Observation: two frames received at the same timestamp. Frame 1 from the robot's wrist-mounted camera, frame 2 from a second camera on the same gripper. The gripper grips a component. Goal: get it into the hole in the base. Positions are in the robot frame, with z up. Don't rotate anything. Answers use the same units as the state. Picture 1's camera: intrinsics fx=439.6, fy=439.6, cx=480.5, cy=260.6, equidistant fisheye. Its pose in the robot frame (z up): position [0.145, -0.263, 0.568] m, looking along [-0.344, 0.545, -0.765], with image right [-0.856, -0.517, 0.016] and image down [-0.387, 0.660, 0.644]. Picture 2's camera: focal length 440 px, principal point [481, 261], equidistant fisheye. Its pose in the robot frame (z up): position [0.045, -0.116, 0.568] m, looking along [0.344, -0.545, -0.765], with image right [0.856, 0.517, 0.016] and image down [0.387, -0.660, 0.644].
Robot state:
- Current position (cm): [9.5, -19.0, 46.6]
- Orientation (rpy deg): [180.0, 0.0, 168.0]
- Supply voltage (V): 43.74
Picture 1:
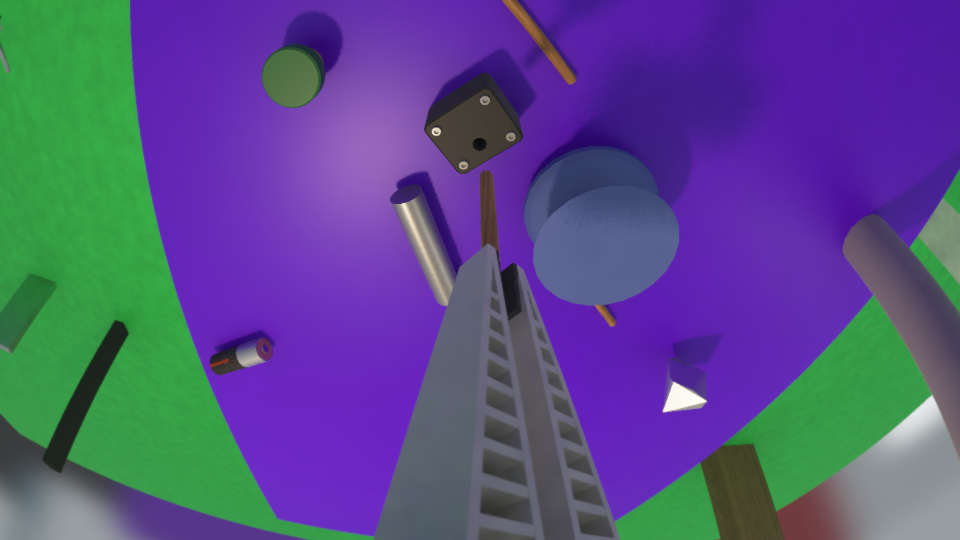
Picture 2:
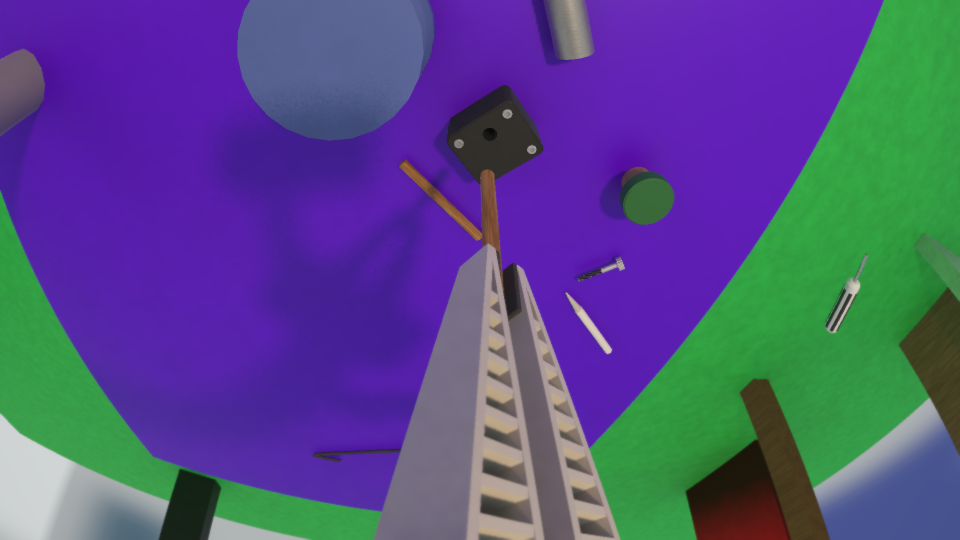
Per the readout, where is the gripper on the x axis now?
9.5 cm

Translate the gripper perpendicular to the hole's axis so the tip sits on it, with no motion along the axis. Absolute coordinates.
[9.6, -18.7, 46.6]

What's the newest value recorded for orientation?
[180.0, 0.0, 168.0]
